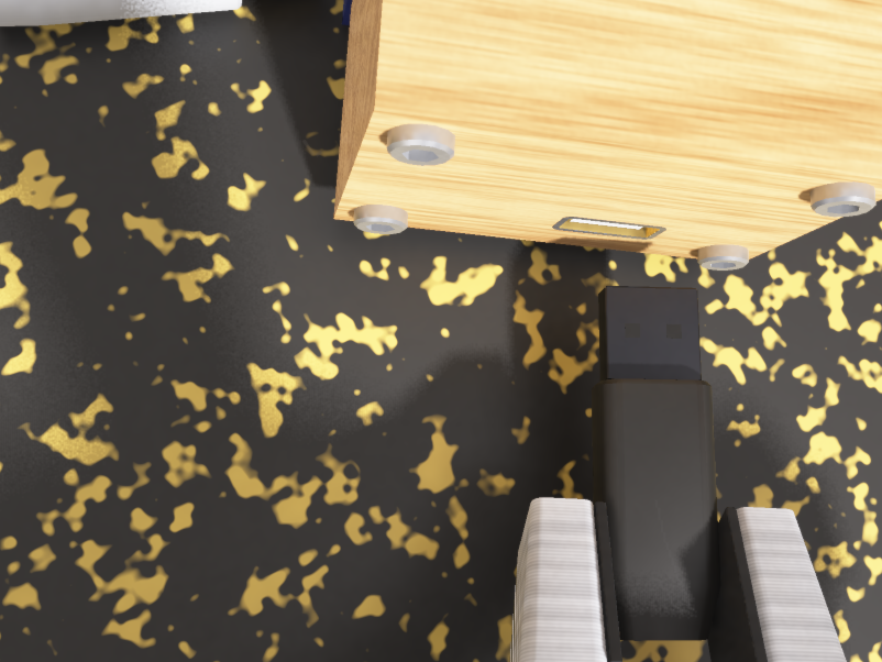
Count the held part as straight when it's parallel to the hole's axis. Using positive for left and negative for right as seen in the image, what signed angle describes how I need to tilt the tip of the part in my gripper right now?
-2°

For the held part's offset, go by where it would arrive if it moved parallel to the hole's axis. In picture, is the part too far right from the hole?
Yes

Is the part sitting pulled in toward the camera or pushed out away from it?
Pushed out away from the camera, 1.7 mm.
